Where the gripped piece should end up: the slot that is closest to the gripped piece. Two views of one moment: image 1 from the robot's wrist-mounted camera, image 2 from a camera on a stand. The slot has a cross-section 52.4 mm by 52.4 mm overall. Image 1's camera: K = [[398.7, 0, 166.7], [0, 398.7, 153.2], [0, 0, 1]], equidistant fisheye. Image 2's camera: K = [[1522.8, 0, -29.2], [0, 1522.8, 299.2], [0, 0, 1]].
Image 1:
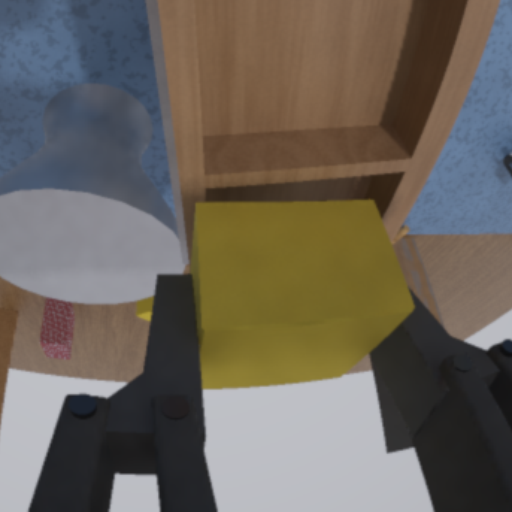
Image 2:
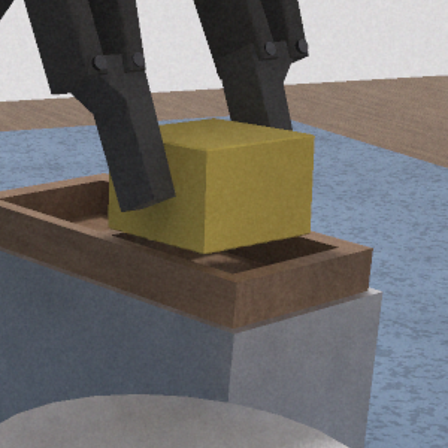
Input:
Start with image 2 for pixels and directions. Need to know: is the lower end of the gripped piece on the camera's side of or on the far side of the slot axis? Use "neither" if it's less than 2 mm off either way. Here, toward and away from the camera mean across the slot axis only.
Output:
camera's side
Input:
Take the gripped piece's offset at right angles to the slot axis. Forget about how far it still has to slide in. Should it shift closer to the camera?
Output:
No
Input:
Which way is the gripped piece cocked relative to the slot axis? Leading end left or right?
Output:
right
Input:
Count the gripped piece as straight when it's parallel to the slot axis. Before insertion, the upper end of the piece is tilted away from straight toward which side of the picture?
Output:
Left
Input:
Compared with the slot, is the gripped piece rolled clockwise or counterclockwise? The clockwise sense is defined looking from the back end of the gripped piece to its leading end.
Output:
clockwise
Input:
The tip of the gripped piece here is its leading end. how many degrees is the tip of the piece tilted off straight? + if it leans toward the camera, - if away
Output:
+2°
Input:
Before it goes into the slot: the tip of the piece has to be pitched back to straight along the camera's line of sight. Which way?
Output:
Away from the lens
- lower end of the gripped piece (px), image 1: (271, 254)
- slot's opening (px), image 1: (296, 238)
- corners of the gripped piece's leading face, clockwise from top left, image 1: (198, 202), (369, 199), (321, 288), (189, 293)
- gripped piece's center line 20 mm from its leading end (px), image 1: (282, 317)
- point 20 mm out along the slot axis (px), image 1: (309, 301)
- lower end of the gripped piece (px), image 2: (208, 231)
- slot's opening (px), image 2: (224, 241)
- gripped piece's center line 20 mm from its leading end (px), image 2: (209, 170)
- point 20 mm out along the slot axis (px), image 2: (229, 181)
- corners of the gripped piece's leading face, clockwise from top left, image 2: (110, 229), (211, 211), (307, 234), (204, 254)
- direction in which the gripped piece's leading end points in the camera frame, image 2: [0.01, 0.96, 0.26]
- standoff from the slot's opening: 4.4 mm
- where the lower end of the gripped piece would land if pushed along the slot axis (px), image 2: (207, 244)
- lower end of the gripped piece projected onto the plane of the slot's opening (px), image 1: (269, 240)
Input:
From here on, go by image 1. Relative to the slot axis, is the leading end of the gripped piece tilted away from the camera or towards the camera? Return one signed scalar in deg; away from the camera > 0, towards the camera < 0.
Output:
+4
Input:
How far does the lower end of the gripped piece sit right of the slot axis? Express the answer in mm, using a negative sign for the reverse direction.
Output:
-7.8
